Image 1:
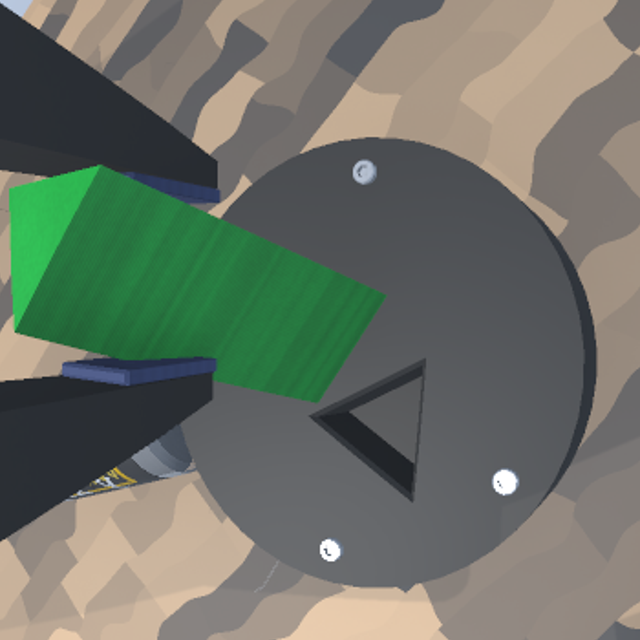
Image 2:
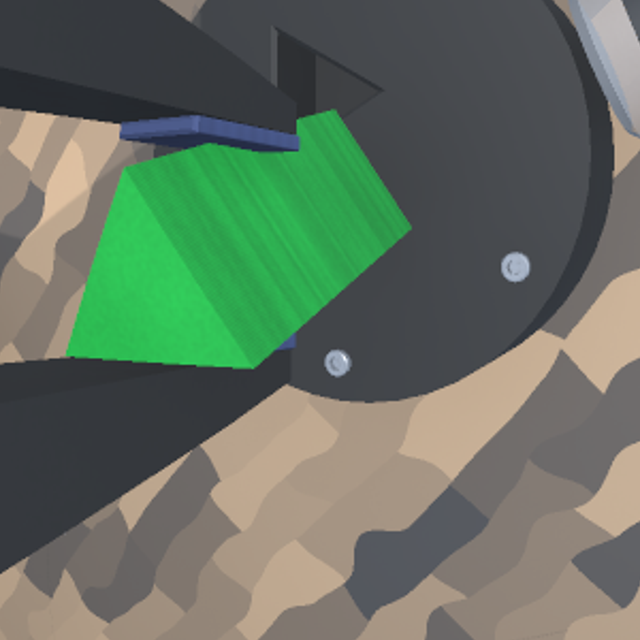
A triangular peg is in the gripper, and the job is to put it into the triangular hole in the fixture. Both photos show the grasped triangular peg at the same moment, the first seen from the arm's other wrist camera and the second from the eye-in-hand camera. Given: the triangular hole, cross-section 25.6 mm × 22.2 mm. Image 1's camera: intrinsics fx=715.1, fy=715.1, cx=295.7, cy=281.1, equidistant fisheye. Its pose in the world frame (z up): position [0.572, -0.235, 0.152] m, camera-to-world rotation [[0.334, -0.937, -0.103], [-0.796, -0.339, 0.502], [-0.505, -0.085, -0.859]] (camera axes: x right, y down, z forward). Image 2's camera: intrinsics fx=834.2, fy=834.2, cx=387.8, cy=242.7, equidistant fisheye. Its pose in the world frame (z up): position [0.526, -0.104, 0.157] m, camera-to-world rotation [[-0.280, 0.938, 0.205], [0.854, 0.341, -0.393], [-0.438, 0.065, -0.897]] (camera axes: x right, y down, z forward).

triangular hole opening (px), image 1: (381, 426)
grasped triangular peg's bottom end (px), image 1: (329, 330)
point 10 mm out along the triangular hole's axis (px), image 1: (359, 431)
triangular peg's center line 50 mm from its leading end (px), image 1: (129, 260)
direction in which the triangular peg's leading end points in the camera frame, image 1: [0.62, 0.26, 0.74]
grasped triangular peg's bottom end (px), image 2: (341, 189)
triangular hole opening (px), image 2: (306, 94)
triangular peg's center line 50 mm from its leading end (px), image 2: (210, 261)
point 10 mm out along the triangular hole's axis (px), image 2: (277, 89)
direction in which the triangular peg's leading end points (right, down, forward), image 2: [0.27, -0.24, 0.93]
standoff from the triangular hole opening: 5.0 mm
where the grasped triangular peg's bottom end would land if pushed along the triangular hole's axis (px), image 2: (354, 189)
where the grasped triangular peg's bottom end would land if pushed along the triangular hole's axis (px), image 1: (340, 331)
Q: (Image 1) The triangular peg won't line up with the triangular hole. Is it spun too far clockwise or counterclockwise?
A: It's spun 29° too far clockwise.
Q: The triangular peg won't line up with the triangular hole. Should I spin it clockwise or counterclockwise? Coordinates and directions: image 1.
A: Spin it 29° counterclockwise.
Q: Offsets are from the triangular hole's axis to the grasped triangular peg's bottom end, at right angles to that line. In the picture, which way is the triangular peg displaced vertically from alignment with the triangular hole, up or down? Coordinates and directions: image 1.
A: Up
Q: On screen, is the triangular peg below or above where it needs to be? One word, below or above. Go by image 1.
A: above
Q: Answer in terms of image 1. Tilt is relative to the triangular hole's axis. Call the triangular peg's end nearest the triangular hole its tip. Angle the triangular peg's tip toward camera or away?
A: away
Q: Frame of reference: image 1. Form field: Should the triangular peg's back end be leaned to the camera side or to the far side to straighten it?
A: The back end should be leaned 8° to the camera side.
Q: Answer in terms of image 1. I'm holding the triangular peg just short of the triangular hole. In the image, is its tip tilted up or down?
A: Down
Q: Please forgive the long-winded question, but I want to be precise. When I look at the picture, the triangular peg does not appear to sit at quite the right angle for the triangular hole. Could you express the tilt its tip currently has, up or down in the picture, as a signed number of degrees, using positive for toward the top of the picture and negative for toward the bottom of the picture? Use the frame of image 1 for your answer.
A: -11°
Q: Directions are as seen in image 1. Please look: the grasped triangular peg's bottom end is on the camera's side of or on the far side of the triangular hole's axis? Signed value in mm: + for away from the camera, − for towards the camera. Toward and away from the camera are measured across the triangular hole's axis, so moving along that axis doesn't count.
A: 7.3
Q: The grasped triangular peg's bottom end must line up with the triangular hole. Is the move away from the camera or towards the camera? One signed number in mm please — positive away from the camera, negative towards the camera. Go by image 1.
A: -7.3
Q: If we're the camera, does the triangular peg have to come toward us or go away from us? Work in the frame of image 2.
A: away from us
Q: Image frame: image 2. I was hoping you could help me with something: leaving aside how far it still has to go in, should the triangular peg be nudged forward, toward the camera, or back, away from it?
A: back
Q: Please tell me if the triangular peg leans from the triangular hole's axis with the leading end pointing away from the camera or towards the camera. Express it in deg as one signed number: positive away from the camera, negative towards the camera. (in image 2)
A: 11
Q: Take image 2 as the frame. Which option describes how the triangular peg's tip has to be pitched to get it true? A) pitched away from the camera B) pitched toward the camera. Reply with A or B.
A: B
